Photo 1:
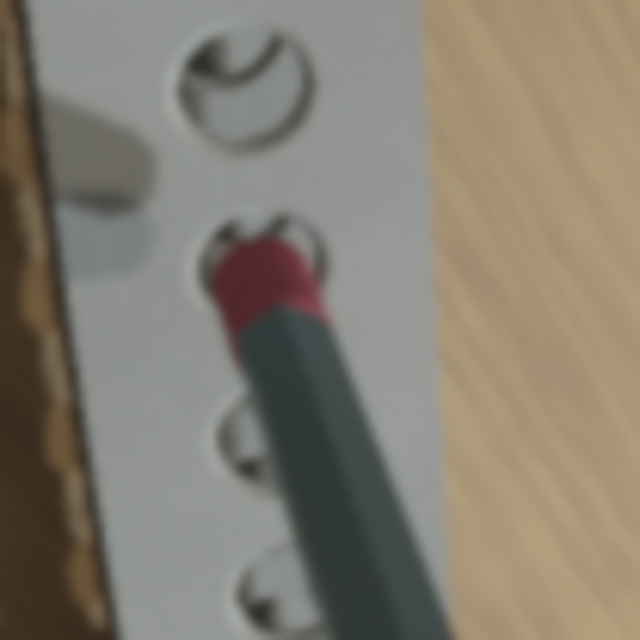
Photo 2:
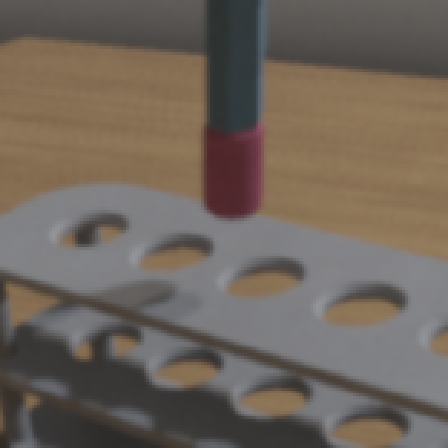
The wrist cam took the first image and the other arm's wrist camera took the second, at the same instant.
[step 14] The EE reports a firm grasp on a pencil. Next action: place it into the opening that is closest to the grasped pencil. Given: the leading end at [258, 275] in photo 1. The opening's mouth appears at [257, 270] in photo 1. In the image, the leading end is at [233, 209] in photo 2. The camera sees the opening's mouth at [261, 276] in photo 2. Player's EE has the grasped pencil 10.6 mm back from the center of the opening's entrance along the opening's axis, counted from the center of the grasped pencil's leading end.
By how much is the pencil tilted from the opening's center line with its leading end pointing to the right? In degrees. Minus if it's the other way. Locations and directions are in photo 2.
-5
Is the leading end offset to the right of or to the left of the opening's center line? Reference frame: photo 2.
left
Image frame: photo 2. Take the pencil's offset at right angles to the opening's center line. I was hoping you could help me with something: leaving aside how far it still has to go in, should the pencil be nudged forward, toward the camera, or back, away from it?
forward
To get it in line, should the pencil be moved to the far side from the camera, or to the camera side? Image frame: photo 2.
To the camera side, 2 mm.
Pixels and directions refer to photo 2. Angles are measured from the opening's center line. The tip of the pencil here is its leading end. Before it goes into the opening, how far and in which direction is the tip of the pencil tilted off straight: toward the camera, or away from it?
2° away from the camera
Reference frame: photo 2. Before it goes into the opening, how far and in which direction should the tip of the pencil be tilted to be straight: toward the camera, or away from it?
2° toward the camera
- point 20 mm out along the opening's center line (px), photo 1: [285, 353]
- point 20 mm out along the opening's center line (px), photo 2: [252, 153]
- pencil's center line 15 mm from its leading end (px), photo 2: [234, 115]
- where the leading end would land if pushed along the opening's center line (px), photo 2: [238, 273]
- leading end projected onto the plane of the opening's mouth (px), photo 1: [245, 234]
